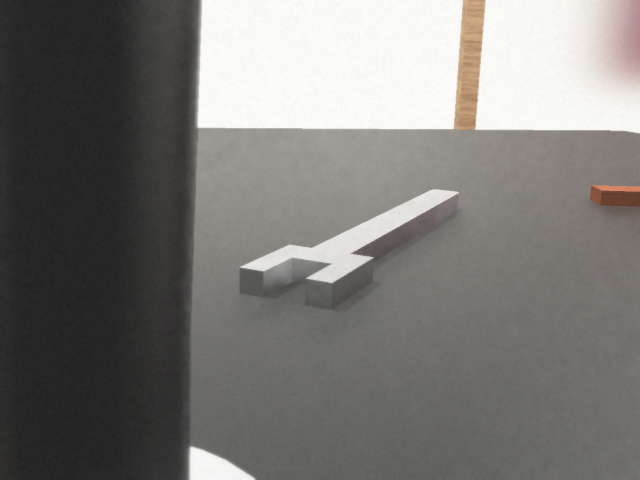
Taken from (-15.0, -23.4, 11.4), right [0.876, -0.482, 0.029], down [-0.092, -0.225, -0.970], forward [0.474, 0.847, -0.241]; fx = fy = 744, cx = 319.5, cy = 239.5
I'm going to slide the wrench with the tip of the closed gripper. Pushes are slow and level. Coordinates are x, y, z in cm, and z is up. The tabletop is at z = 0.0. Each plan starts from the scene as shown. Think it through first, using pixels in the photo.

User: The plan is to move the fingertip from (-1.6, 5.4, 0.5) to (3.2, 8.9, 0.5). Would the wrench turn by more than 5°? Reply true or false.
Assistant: Center of mass: (378, 236)
Path: (264, 302) to (321, 270)
The line of the push goes through the center of mass.
That leaves almost no lever to turn it.
Answer: false

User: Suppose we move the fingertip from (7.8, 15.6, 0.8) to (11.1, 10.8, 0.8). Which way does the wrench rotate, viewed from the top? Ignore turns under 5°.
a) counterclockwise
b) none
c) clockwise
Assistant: Center of mass: (378, 236)
Path: (333, 229) to (422, 242)
Looking along the push, its line passes 0.5 cm right of the center of mass.
Pushing on the right turns it counterclockwise.
Answer: a
